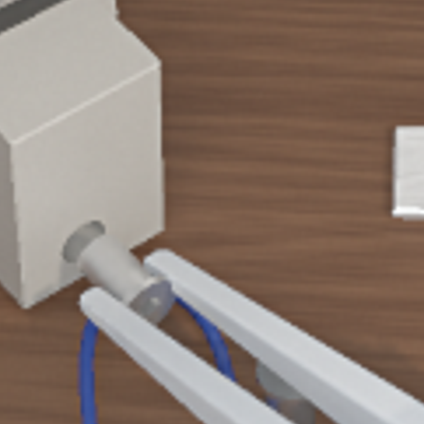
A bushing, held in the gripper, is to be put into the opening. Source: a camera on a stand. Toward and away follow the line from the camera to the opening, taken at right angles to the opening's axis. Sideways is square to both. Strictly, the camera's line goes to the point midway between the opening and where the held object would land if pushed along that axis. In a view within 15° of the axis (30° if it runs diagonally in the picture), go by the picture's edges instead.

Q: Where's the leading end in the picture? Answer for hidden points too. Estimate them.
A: [98, 253]
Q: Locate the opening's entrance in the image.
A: [83, 242]
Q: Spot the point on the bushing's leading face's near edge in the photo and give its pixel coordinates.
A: [88, 243]
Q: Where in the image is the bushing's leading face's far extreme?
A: [107, 263]
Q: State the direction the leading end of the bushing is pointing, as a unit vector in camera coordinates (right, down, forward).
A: [-0.59, -0.62, 0.51]
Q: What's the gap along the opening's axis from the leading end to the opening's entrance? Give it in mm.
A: 6 mm
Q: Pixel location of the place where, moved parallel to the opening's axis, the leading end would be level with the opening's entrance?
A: [82, 237]
